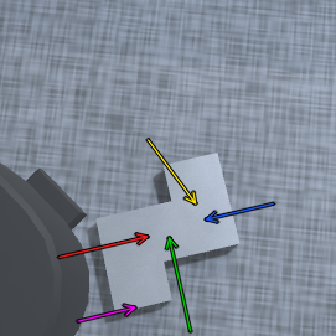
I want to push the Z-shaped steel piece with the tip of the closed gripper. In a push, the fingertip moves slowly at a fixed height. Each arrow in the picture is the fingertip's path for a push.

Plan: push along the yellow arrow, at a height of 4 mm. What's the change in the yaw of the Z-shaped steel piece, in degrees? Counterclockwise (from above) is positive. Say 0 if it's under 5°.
-27
